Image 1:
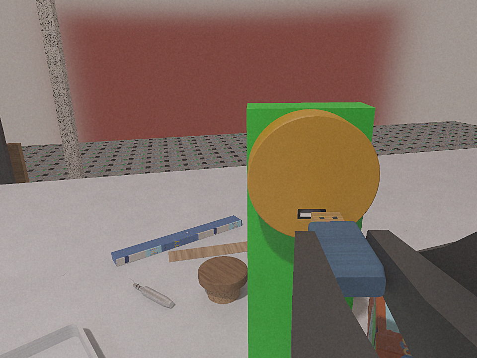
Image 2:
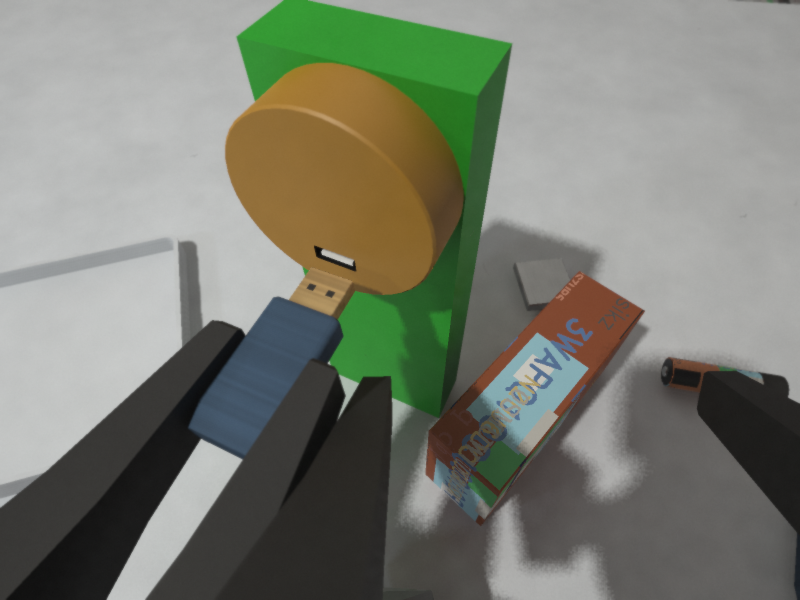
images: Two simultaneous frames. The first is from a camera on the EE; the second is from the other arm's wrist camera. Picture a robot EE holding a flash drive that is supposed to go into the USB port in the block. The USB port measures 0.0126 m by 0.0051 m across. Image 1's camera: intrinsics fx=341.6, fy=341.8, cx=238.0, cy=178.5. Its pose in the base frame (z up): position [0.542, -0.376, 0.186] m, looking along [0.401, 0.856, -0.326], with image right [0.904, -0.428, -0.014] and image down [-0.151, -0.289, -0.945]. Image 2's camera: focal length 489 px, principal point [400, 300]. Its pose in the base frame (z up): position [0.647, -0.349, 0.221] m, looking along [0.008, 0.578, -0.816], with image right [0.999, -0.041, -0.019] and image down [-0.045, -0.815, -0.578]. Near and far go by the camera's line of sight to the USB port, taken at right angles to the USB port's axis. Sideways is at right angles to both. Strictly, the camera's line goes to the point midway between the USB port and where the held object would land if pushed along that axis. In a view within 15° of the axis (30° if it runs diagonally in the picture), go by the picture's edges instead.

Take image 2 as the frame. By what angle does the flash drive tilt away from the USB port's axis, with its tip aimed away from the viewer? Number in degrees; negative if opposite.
-1

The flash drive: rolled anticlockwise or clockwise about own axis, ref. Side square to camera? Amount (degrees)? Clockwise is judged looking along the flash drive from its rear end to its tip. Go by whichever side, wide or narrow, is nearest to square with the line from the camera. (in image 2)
27 deg anticlockwise

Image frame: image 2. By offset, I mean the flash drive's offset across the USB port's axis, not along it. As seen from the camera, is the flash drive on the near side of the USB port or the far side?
near

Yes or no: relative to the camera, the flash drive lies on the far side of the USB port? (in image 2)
No

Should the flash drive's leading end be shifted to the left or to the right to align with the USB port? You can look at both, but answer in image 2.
Left

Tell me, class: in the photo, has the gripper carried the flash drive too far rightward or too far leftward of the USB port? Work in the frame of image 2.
It has carried it too far rightward.

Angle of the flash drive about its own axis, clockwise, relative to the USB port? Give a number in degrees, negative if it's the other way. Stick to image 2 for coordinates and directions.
-1

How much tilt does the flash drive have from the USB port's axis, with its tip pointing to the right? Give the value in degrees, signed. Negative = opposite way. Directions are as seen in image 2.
-1

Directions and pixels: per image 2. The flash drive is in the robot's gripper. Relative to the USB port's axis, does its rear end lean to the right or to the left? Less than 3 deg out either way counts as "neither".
neither
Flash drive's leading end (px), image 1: [325, 216]
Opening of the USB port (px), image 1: [311, 214]
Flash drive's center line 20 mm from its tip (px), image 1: [336, 240]
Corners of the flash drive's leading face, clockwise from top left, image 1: [311, 211], [339, 211], [338, 221], [310, 221]
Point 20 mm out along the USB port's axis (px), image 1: [319, 235]
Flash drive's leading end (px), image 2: [333, 278]
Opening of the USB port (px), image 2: [335, 258]
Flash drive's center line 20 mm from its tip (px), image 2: [291, 342]
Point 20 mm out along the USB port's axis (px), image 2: [294, 315]
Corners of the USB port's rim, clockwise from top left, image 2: [313, 244], [354, 260], [356, 272], [316, 257]
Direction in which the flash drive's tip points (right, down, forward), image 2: [0.41, -0.76, 0.50]
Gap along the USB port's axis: 7.7 mm
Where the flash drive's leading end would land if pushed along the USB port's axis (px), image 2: [348, 257]
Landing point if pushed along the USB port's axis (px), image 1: [321, 209]
